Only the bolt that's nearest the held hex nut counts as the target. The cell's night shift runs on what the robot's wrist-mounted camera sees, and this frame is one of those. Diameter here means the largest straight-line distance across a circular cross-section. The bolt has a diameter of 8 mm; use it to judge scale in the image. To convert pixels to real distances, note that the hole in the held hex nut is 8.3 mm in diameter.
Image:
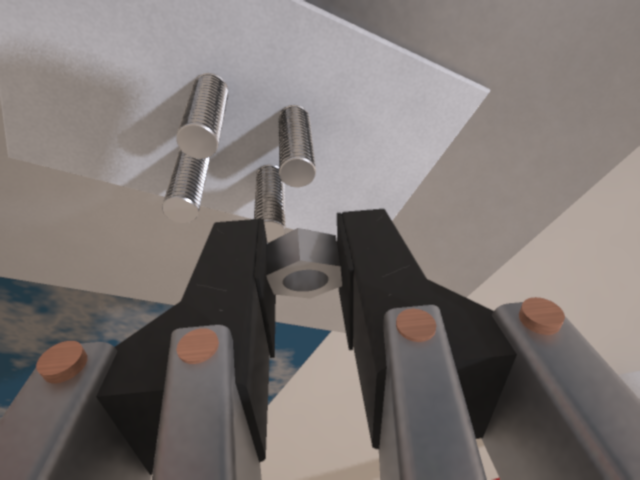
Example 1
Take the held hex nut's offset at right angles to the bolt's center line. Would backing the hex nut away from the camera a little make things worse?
Yes
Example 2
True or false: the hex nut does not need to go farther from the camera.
True
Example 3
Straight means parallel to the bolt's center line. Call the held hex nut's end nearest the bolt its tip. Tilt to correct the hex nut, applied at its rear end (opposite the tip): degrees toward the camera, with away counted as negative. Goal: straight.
10°
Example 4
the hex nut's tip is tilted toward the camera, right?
yes
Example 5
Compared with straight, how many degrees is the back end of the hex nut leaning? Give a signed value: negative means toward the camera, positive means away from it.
+10°
